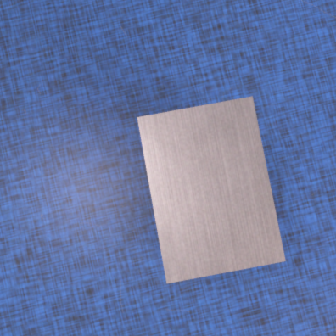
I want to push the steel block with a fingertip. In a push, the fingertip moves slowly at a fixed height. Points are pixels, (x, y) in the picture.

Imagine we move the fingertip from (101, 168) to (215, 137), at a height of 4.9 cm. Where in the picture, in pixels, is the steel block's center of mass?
(208, 193)

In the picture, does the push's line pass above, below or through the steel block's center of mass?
Above it

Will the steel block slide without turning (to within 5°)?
No
